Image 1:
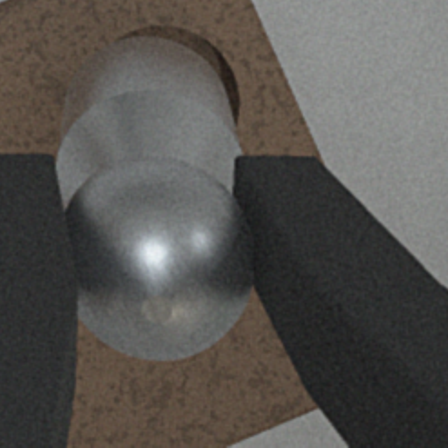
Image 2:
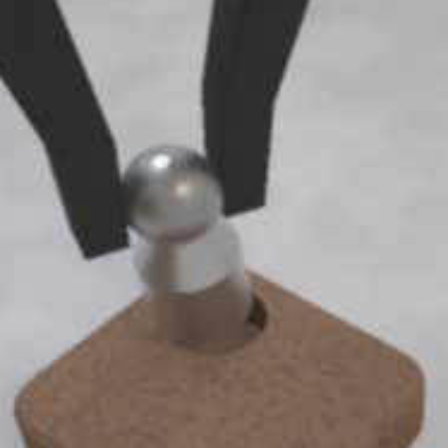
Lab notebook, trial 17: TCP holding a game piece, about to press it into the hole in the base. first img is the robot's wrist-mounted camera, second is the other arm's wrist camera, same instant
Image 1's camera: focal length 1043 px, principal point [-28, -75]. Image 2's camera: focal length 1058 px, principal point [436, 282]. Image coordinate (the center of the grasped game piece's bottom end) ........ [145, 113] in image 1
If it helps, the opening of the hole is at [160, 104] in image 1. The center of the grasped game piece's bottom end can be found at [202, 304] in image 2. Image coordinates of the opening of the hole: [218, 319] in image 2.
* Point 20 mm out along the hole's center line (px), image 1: [184, 138]
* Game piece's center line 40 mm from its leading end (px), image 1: [154, 258]
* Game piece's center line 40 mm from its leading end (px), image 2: [170, 193]
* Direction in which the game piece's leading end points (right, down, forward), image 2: [-0.02, 0.58, 0.81]
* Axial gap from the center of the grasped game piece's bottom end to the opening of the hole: 6.6 mm
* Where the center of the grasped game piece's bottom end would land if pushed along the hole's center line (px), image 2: [205, 323]
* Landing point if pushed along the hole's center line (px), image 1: [139, 103]
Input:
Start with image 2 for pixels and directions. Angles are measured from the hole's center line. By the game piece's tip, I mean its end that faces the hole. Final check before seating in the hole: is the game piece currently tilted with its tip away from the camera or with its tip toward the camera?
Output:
It is tilted with its tip 11° away from the camera.
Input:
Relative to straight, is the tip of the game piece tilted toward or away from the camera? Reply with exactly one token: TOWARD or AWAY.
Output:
AWAY
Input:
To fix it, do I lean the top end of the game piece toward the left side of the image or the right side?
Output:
Right side
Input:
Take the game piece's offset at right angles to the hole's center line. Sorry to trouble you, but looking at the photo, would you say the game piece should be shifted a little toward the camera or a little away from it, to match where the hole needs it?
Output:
away
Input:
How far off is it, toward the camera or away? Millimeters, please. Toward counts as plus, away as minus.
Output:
+0.7 mm
